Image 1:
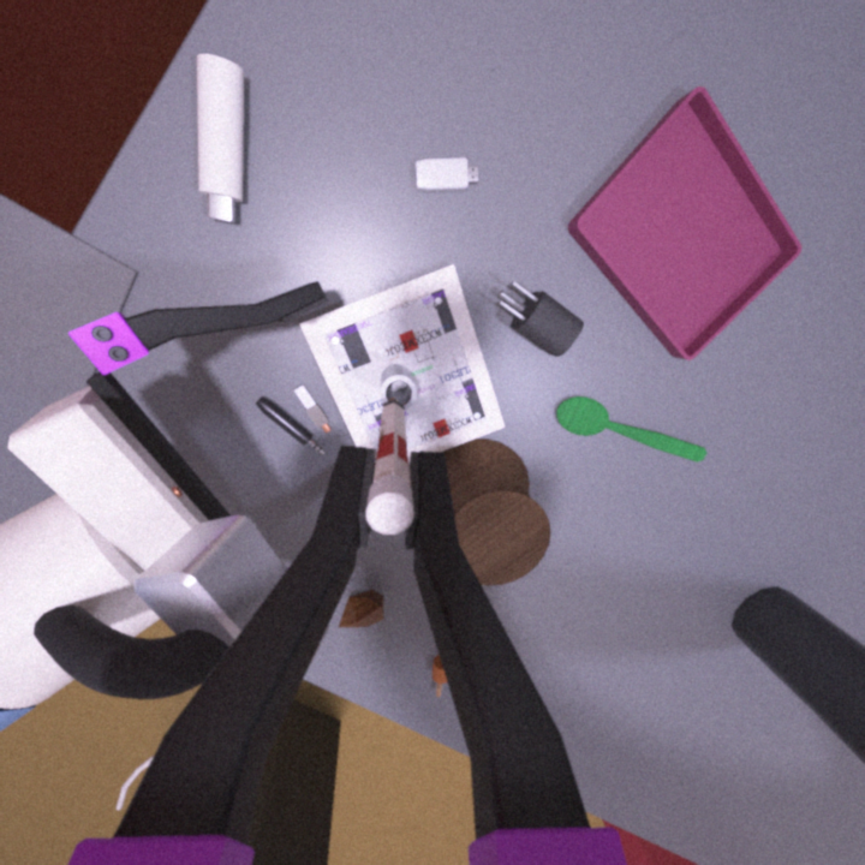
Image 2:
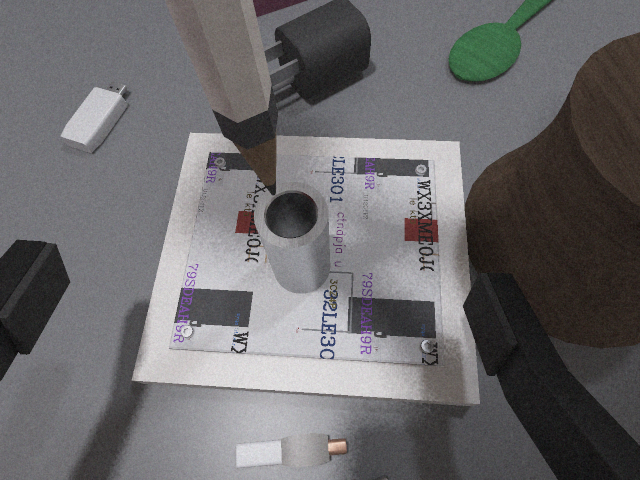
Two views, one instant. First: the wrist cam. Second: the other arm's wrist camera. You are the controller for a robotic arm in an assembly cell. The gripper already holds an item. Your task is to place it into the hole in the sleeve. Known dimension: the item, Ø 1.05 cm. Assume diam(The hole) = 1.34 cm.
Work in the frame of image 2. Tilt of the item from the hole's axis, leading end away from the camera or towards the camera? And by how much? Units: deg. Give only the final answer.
1° away
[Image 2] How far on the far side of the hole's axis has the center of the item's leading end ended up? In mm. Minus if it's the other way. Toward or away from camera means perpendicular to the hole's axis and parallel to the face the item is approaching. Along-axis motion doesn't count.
-2
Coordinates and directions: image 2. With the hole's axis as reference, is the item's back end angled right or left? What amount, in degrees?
2° left
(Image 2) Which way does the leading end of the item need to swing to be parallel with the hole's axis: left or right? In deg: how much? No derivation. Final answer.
2° left
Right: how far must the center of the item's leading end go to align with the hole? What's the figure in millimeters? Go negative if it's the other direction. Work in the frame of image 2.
3
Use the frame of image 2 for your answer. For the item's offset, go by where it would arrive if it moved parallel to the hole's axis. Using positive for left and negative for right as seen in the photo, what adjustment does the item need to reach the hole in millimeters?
-3 mm
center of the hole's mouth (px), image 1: [398, 393]
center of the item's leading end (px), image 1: [393, 397]
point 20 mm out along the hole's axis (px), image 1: [400, 402]
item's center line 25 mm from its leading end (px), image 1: [392, 410]
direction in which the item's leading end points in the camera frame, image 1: [-0.09, -0.31, 0.95]
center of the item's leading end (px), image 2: [273, 193]
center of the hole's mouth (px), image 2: [291, 213]
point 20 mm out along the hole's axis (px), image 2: [282, 171]
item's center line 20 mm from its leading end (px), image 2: [256, 141]
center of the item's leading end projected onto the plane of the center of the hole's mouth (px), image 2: [281, 222]
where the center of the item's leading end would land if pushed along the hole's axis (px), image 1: [392, 391]
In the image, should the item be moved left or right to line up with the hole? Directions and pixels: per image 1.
Right
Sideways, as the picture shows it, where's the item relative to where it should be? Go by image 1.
Too far left
